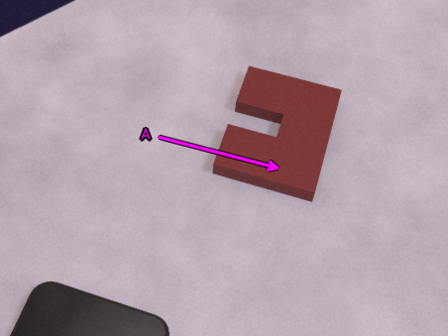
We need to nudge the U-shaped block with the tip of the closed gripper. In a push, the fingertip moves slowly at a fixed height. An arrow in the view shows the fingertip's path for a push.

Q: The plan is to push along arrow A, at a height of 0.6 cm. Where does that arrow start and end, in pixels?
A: From (159, 137) to (276, 167)

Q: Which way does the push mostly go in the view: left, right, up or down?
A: right

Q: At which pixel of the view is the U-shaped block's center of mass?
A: (282, 131)

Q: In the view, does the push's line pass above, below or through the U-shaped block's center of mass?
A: Below it

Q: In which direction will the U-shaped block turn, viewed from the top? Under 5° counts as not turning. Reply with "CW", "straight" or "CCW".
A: CCW
